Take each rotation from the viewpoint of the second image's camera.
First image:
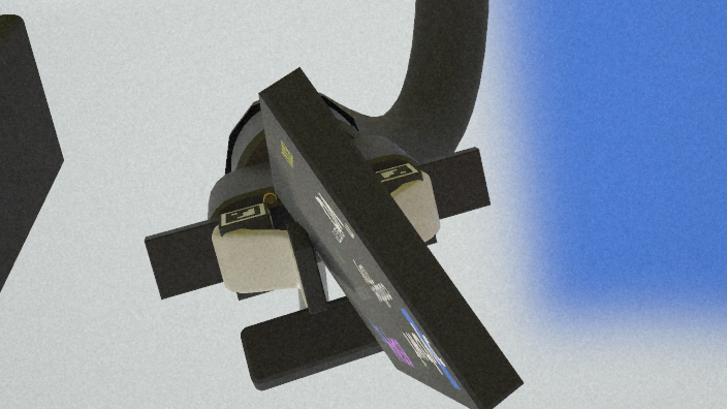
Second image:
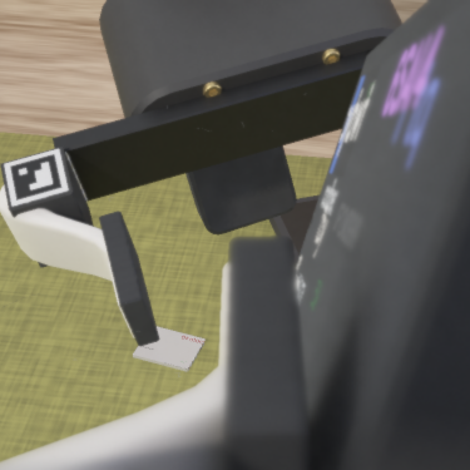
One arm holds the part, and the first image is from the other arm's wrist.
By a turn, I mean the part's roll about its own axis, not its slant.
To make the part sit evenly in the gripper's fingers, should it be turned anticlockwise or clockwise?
Anticlockwise
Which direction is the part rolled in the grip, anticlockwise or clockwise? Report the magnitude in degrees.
19 deg clockwise
